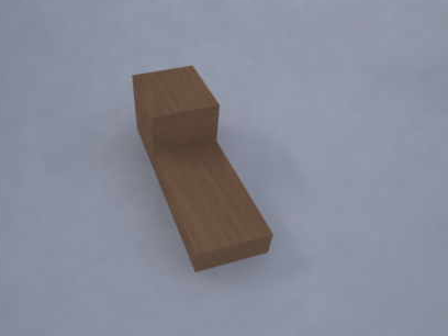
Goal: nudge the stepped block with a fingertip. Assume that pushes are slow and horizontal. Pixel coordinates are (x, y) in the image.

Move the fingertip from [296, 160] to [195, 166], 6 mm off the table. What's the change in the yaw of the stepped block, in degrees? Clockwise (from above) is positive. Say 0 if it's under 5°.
18
